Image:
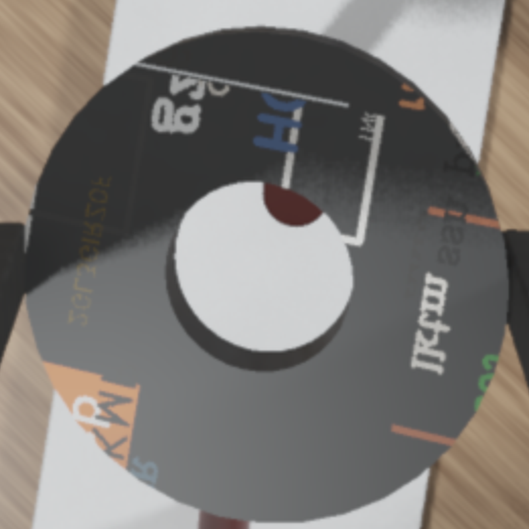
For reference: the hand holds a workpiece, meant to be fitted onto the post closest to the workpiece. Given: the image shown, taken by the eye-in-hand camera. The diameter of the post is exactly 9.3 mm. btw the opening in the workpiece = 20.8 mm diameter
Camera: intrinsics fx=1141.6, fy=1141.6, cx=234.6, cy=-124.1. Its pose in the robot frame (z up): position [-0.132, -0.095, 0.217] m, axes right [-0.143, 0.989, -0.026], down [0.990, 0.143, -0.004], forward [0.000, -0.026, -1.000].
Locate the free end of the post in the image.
[295, 193]
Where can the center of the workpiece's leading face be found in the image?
[264, 260]
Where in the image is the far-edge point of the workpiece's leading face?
[275, 495]
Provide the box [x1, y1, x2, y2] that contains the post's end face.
[262, 159, 329, 227]
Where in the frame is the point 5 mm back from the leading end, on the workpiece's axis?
[258, 274]
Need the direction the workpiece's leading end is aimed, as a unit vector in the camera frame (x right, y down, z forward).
[0.16, 0.01, 0.99]
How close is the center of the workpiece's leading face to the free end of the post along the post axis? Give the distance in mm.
24.4 mm
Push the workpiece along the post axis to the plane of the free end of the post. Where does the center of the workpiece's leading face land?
[264, 200]
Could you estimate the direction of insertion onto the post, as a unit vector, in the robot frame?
[0.00, 0.00, -1.00]
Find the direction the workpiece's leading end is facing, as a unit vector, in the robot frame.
[-0.02, 0.13, -0.99]
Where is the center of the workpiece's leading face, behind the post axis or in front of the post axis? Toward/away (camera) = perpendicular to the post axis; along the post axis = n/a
behind
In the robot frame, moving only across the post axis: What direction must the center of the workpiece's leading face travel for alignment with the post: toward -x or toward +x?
-x
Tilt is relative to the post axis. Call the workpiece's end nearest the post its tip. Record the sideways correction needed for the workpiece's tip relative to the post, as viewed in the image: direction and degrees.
Left, 7.5°
